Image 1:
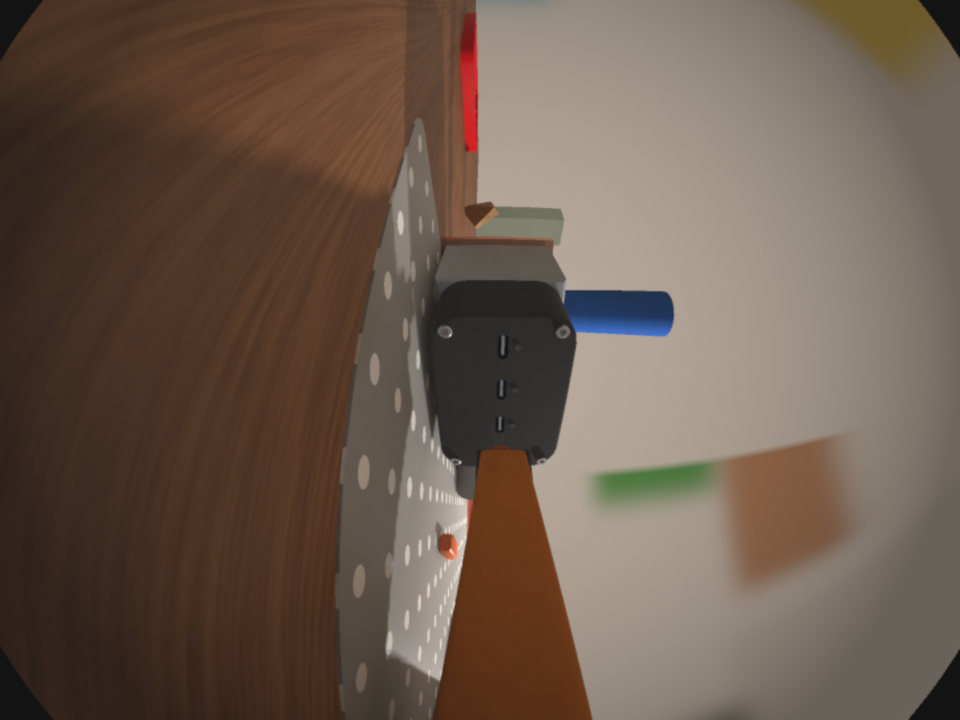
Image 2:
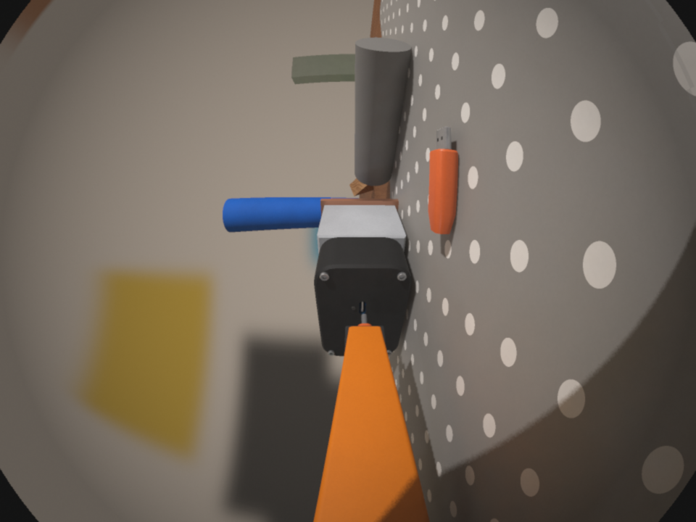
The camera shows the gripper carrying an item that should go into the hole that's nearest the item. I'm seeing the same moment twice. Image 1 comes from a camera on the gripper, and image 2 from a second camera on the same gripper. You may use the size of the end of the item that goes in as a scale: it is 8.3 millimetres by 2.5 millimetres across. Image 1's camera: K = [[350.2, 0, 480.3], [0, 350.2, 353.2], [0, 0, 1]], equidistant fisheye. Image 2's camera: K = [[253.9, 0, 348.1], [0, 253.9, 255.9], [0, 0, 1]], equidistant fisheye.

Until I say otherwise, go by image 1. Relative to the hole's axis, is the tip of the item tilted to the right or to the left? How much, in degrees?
0 degrees

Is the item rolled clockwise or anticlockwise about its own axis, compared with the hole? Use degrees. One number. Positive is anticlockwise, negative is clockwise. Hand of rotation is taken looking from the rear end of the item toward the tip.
0

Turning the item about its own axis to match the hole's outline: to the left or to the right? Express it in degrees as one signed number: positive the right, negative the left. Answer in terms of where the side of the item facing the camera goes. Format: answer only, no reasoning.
0
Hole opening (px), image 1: x=500, y=425
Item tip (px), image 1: x=499, y=439
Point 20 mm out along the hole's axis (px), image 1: x=501, y=469
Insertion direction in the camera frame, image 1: [0.01, -0.56, 0.83]
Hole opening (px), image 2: x=362, y=307
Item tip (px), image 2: x=363, y=319
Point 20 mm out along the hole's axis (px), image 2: x=363, y=340
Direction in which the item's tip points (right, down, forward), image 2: [0.01, -0.55, 0.83]
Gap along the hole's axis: 7.3 mm
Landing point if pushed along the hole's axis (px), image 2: x=363, y=308
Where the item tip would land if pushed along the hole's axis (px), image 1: x=498, y=424
